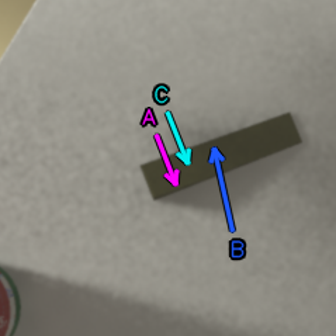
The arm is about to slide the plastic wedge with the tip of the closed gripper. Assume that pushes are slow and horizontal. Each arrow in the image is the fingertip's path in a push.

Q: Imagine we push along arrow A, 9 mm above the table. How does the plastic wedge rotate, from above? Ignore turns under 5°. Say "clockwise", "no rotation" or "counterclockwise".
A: counterclockwise
